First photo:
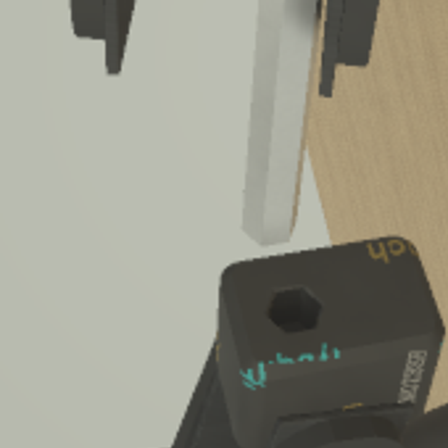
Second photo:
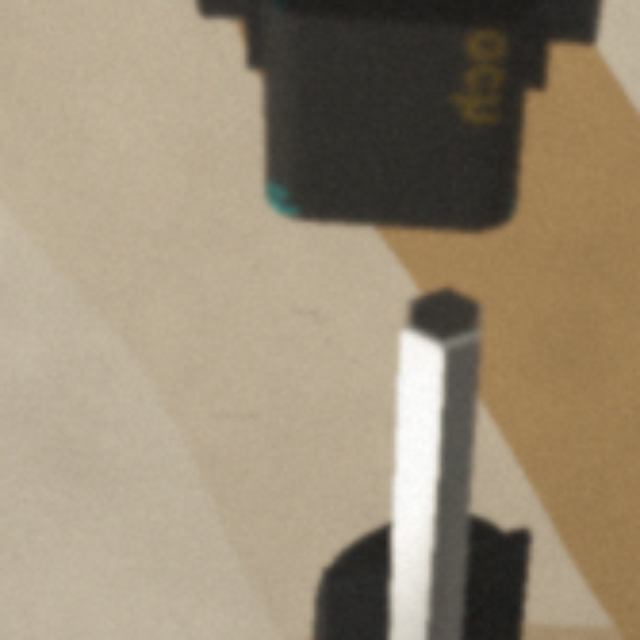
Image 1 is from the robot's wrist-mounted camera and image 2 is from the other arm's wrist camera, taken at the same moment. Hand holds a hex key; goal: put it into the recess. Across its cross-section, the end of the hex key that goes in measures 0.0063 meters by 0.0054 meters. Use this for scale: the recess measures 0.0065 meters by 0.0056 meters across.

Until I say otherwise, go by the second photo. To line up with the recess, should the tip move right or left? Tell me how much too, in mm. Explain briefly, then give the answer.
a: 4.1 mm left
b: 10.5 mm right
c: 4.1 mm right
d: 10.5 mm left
Tip at [444, 314], recess at [390, 165]
Gap along the axis ≈ 11.0 mm
Pushed straight in, it lands at [450, 196]
Its miss has a component of 61.3 px right
Scale that way ≈ 15.13 px/mm
Offset = 61.3 / 15.13 = 4.1 mm
Answer: a
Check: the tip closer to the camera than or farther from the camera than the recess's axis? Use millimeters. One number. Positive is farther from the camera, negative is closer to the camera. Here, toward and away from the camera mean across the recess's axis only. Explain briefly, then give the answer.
The second photo: tip at [444, 314], recess at [390, 165]
The first photo: tip at [269, 226], recess at [294, 308]
Let g be the gap along the axis, d the offset away from the second photo's camera, and s the offset to the right in the second photo
s ≈ 4.1 mm
In the second photo it looks 10.2 mm out along the axis: 0.75 g - 0.66 d + 0.01 s = 10.2
In the first photo it looks -4.0 mm across the axis (right is positive): 0.95 d - 0.3 s = -4.0
Solving: g = 11.0 mm, d = -2.9 mm
Answer: -2.9
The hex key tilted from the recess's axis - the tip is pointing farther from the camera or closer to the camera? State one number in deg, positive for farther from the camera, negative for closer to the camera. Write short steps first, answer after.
Tip at [444, 314]
30 mm back along its center line: [429, 586]
If it were straight, that would be at [429, 586]
The difference has a component of 0.0 px closer to the camera
At about 10.51 px/mm, that's 0.0 / 10.51 = 0.0 mm
Its tail end leans asin(0.0 / 30) = 0° that way
Answer: 0
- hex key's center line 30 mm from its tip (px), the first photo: [287, 40]
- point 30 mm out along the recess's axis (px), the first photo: [316, 142]
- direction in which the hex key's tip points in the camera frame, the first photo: [-0.11, 0.68, 0.73]
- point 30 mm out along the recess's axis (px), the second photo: [381, 463]
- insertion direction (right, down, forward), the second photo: [0.09, -0.78, -0.62]
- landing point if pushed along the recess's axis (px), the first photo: [263, 282]
